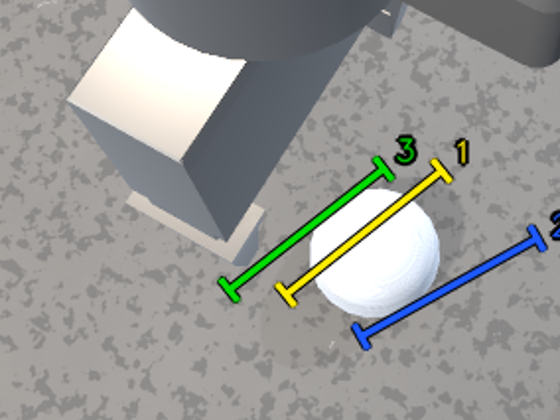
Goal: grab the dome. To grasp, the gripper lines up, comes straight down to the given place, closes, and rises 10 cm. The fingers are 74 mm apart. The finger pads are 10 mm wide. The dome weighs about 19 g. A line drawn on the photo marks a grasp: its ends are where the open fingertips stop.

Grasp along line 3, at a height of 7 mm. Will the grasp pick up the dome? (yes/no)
no
